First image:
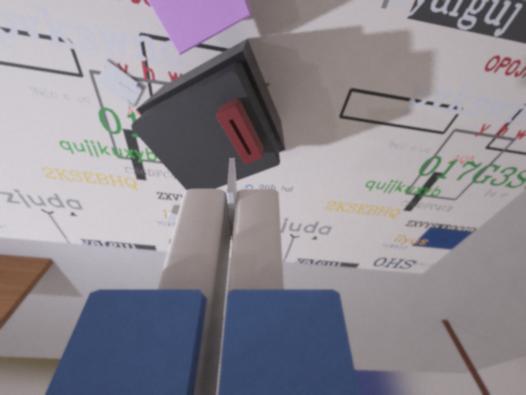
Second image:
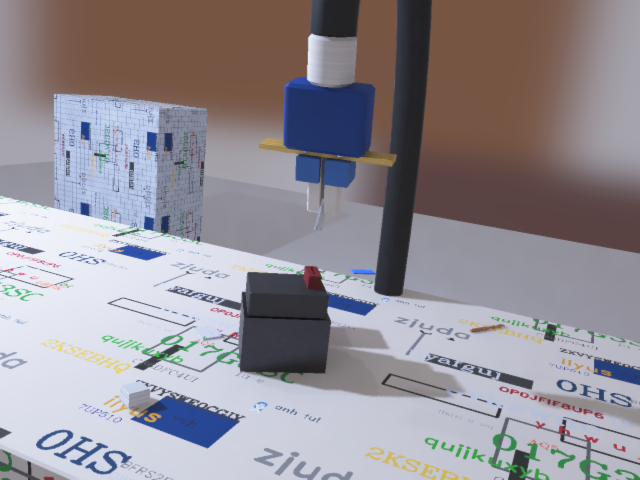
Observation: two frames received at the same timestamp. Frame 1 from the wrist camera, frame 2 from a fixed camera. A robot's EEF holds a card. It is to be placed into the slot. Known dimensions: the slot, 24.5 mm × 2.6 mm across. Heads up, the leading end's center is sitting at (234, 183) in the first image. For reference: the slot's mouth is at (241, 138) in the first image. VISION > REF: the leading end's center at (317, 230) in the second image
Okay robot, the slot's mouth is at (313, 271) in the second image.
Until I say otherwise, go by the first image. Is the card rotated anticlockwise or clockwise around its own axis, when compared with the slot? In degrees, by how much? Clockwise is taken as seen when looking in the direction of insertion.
clockwise, 24°
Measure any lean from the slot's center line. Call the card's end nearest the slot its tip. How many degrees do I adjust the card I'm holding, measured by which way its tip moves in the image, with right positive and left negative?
3°
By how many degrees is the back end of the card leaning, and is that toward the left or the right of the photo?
3°, toward the right.
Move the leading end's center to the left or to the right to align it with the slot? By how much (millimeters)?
left, 0.2 mm
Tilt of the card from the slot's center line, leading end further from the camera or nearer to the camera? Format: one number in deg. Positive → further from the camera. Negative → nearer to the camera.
14
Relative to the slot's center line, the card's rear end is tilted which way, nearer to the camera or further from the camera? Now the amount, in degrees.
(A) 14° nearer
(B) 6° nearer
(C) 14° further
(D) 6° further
A
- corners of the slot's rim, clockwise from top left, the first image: (228, 120), (232, 118), (252, 153), (248, 155)
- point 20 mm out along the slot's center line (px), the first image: (238, 156)
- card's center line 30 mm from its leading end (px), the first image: (233, 222)
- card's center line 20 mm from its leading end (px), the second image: (322, 211)
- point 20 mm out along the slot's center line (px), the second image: (315, 252)
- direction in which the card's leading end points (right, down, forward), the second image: [-0.26, 0.96, 0.05]
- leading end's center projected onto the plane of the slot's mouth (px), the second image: (313, 271)
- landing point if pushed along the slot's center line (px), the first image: (241, 138)
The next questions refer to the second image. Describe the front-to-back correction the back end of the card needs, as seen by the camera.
Leaning toward the camera
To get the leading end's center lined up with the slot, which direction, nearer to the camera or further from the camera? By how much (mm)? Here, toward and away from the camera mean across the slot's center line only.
further, 0.1 mm
